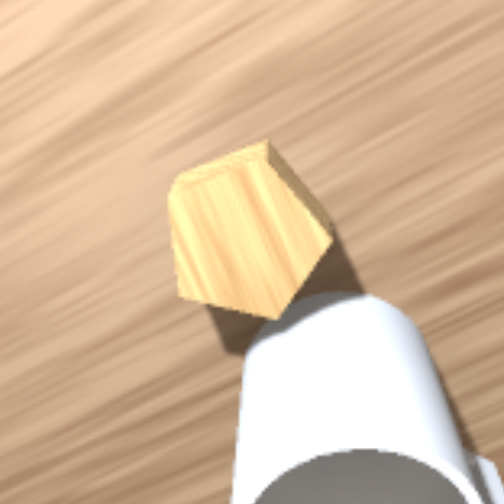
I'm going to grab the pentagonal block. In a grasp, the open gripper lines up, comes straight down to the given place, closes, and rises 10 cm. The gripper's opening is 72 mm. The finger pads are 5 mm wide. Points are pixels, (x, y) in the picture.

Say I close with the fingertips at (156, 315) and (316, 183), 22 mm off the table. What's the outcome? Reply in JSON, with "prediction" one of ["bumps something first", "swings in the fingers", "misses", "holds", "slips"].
{"prediction": "holds"}
